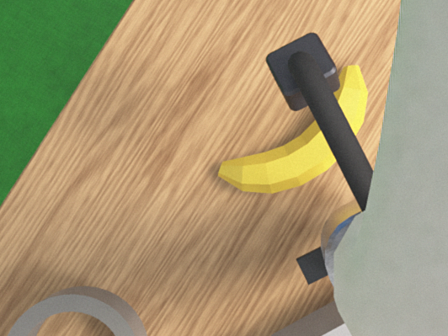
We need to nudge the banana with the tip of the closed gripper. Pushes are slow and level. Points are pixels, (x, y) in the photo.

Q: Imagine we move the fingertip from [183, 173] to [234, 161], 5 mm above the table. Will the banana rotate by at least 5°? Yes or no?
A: No
